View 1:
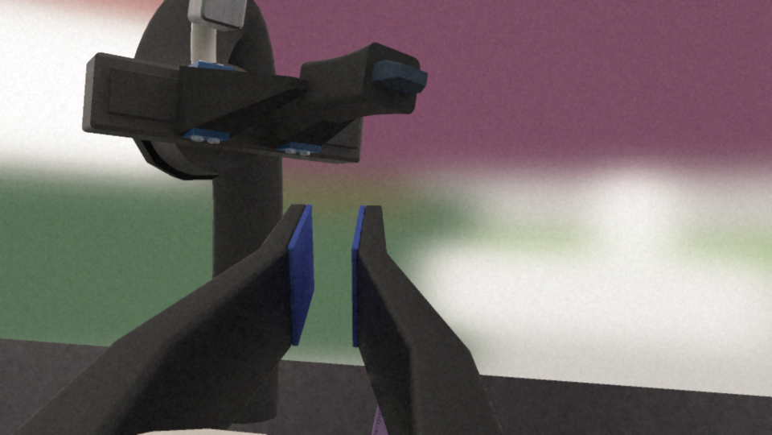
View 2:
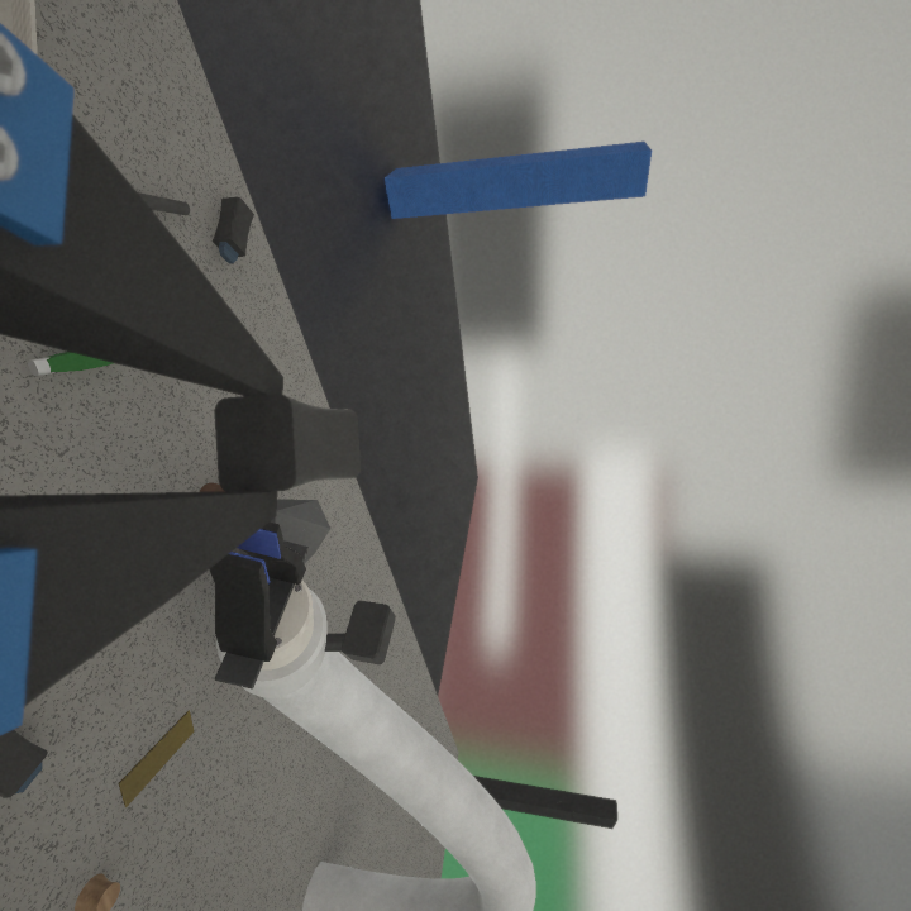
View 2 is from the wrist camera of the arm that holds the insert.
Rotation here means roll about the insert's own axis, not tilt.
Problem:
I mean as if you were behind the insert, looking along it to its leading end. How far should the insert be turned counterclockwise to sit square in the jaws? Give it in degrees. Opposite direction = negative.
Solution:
-4

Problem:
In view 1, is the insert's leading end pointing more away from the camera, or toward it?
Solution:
toward

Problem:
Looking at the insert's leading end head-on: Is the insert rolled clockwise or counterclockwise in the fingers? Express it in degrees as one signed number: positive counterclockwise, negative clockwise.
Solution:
-4
